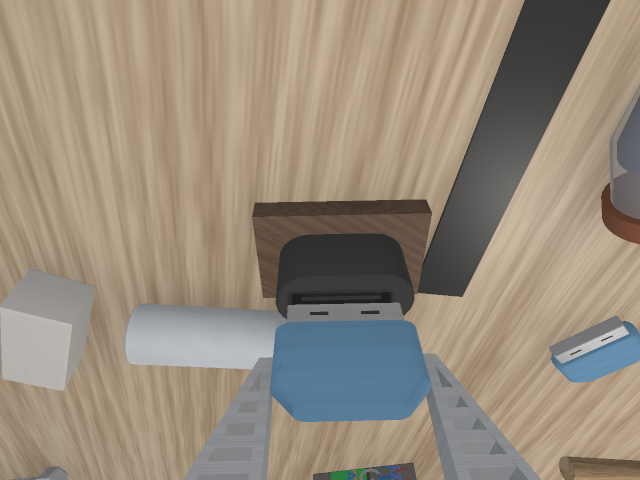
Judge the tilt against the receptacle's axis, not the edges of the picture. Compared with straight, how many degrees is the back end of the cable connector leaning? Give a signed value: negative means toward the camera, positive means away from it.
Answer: -1.5°

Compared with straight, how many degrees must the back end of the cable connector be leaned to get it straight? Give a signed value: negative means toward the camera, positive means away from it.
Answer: +1.5°

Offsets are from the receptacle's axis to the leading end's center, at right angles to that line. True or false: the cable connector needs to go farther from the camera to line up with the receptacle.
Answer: True
